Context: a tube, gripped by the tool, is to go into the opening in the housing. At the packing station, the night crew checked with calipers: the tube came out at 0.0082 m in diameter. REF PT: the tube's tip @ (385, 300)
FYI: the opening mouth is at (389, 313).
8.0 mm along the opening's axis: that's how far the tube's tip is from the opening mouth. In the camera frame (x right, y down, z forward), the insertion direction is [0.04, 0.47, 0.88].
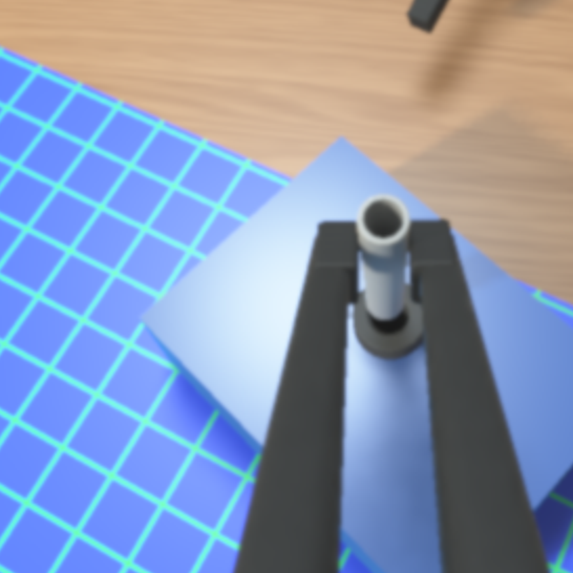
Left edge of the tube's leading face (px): (366, 301)
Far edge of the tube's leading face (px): (384, 281)
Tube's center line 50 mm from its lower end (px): (383, 239)
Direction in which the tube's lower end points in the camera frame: [0.03, 0.33, 0.94]
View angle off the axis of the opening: 20 degrees
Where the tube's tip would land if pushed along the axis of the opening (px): (385, 313)
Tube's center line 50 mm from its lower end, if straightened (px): (380, 195)
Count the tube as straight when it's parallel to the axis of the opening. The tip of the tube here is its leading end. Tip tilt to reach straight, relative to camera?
9° toward the camera.
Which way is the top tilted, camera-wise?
Toward the camera.
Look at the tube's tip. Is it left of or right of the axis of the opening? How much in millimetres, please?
Left, 1 mm
